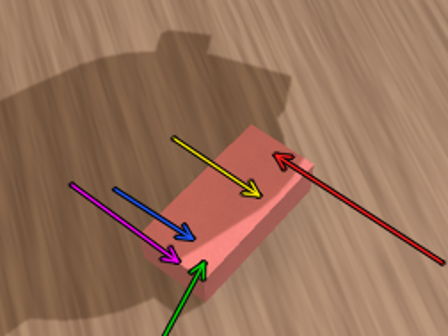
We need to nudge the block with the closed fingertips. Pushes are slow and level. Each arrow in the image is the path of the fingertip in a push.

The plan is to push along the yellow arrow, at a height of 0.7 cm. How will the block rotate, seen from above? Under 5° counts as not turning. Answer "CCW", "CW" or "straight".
CW
